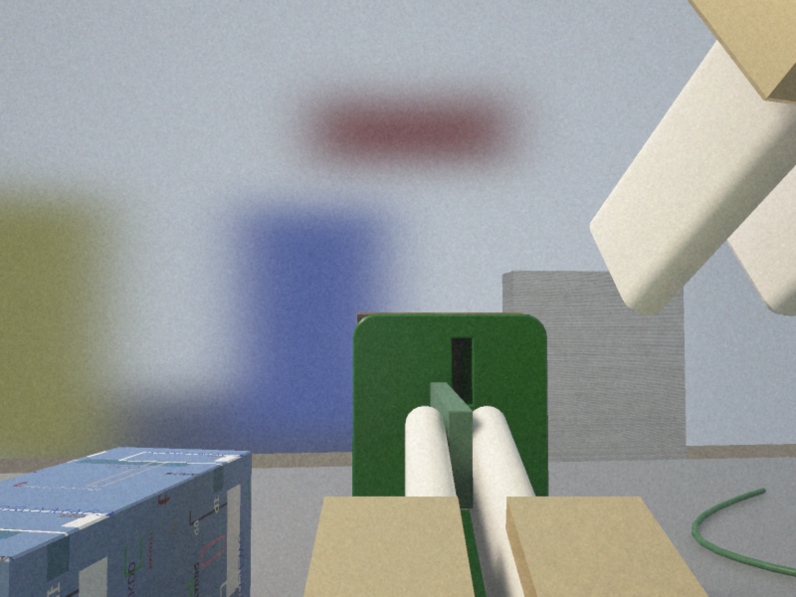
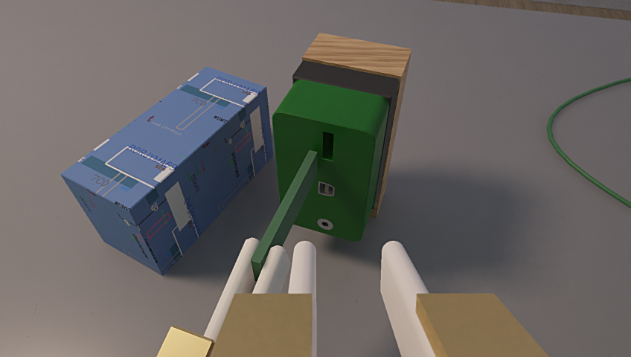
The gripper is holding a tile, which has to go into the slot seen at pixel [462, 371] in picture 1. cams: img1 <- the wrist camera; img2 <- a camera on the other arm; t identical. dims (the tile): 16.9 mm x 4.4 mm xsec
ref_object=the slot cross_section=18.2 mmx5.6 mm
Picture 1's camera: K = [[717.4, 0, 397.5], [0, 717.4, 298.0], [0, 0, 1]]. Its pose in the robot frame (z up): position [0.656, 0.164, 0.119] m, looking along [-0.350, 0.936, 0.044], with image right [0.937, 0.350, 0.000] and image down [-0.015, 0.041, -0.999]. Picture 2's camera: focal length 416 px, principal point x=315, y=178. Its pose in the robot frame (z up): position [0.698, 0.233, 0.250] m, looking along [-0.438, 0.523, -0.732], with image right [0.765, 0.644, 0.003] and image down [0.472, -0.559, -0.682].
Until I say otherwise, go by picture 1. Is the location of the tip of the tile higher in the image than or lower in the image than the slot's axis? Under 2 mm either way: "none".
Lower
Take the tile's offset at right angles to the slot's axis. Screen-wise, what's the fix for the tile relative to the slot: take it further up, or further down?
Take it further up on the screen.
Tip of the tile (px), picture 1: x=438, y=413
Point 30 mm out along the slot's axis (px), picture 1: x=473, y=379
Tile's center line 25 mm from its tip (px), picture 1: x=444, y=425
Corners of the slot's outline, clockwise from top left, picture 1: x=451, y=338, x=472, y=338, x=472, y=404, x=452, y=404
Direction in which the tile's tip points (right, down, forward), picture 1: [0.00, 0.04, 1.00]
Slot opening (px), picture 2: x=327, y=146
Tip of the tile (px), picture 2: x=313, y=162
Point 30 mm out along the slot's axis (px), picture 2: x=307, y=188
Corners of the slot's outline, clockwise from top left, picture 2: x=322, y=131, x=333, y=134, x=332, y=161, x=322, y=158
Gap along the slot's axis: 2 mm
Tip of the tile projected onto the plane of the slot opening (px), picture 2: x=315, y=159
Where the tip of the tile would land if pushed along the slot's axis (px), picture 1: x=437, y=412
